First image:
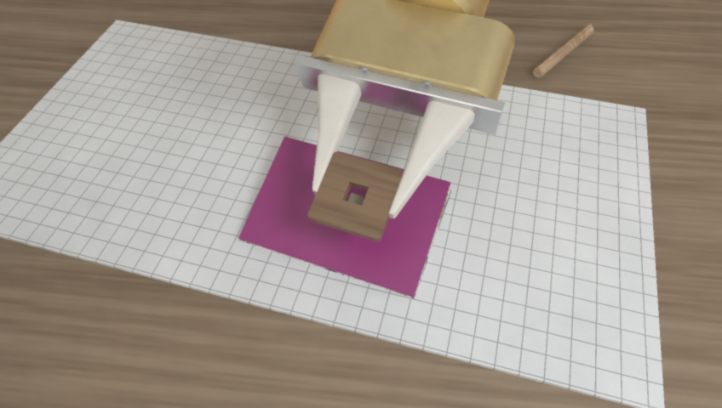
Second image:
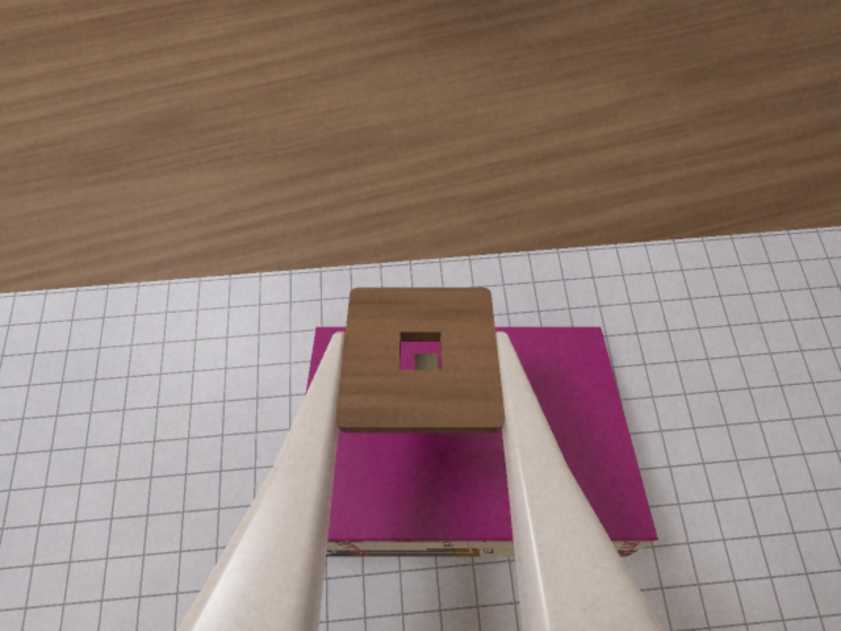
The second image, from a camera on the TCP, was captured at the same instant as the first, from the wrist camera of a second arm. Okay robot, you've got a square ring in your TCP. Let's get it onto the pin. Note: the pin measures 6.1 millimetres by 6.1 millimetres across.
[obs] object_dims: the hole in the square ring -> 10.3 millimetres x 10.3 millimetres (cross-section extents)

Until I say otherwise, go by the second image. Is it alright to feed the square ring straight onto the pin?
Not yet. Shift the square ring 1.5 mm right. Then guide it straight on.
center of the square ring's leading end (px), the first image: (356, 197)
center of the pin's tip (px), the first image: (354, 199)
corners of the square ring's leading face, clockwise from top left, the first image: (335, 155), (404, 174), (380, 242), (308, 220)
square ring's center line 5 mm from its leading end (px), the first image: (355, 193)
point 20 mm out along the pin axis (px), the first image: (349, 184)
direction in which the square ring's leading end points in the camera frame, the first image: [0.11, 0.36, 0.93]
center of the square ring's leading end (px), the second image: (420, 359)
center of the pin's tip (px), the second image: (426, 364)
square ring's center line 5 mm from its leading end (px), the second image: (420, 350)
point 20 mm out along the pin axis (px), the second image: (427, 325)
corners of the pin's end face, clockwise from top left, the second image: (414, 353), (437, 353), (438, 374), (414, 374)
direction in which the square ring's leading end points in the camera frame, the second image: [0.00, 0.53, 0.85]
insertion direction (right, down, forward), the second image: [0.00, 0.53, 0.85]
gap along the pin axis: 3.5 mm
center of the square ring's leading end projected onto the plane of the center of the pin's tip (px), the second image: (420, 365)
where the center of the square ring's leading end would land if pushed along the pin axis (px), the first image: (357, 199)

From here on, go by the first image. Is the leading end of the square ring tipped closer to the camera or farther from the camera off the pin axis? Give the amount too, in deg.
0 degrees
